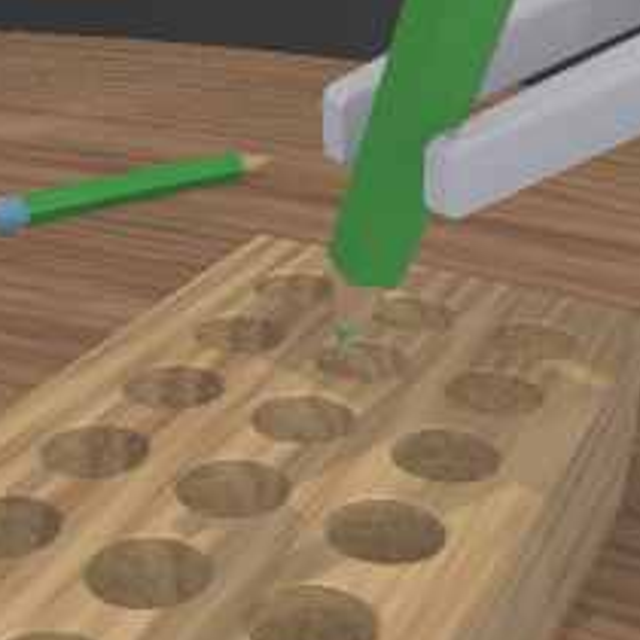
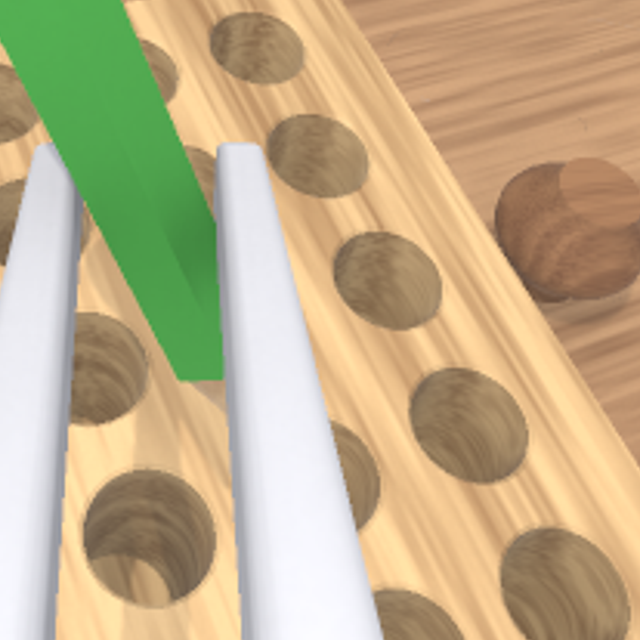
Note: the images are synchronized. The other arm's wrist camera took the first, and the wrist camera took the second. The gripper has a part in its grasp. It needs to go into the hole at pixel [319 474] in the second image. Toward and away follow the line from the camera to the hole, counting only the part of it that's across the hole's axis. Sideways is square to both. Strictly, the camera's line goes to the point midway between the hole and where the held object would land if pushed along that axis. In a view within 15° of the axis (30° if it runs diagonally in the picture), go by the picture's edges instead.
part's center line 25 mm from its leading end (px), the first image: (386, 211)
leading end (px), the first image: (340, 341)
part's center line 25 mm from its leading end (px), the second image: (185, 288)
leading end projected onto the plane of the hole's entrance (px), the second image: (210, 513)
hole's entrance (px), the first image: (233, 485)
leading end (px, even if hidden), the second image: (253, 431)
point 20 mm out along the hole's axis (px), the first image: (232, 362)

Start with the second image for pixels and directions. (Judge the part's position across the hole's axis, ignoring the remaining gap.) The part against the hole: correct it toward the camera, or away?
away
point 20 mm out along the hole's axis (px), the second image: (361, 412)

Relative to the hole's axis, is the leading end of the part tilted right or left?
right
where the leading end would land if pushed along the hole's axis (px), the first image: (333, 512)
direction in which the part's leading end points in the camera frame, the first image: [-0.11, 0.44, 0.89]
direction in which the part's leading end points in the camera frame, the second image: [0.32, 0.71, 0.63]
